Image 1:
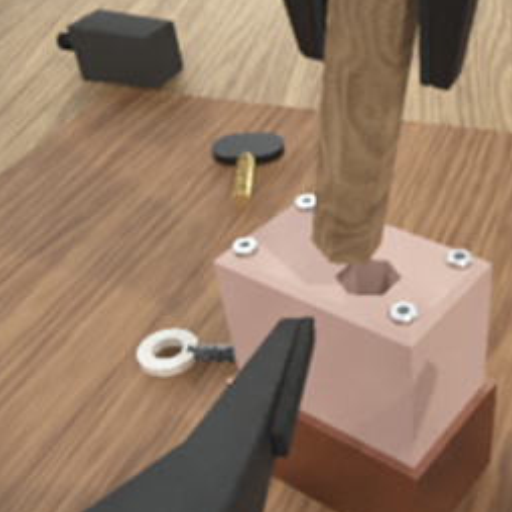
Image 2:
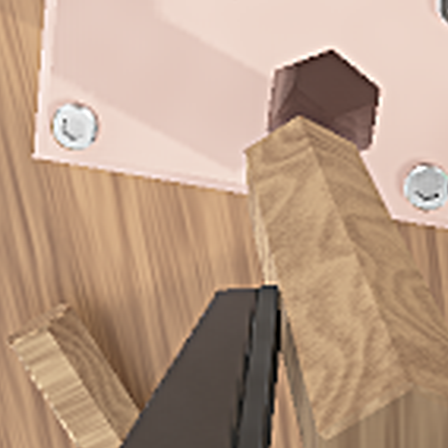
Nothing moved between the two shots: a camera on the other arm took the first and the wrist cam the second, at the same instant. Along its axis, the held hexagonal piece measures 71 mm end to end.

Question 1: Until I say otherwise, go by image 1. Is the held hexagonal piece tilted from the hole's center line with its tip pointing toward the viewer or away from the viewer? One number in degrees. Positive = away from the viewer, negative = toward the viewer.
+9

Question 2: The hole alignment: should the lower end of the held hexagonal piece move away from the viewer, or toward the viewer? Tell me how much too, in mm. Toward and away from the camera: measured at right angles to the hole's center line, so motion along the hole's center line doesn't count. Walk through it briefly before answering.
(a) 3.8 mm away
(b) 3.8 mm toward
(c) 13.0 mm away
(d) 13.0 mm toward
Image 1: tip at (346, 244), hole at (368, 276)
Image 2: tip at (300, 175), hole at (323, 109)
Let g be the gap along the axis, d the offset away from image 1's camera, and s the offset to the right in image 1
s ≈ -4.1 mm
In image 1 it looks 6.9 mm out along the axis: 0.8 g + 0.6 d + 0.01 s = 6.9
In image 2 it looks 0.7 mm across the axis (right is positive): -0.81 d + 0.58 s = 0.7
Solving: g = 11.5 mm, d = -3.8 mm
=> a

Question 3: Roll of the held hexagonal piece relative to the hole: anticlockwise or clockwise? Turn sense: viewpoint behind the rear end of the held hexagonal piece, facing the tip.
anticlockwise

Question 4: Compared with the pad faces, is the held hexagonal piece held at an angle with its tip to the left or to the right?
left

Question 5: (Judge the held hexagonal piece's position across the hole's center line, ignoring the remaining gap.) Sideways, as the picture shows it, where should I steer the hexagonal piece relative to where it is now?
Further right
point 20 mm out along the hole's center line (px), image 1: (362, 196)
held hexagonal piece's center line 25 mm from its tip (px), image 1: (358, 141)
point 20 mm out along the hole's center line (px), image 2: (306, 147)
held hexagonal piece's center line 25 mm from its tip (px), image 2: (327, 250)
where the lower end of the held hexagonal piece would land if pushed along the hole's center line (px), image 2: (310, 152)
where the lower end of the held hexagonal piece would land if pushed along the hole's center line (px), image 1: (350, 288)

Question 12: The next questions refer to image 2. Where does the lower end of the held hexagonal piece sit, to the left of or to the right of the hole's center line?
left

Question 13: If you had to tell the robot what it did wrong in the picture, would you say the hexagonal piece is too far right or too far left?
I'd say it's too far left.

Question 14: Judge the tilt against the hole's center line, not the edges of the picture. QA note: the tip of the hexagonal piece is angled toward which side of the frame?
Left
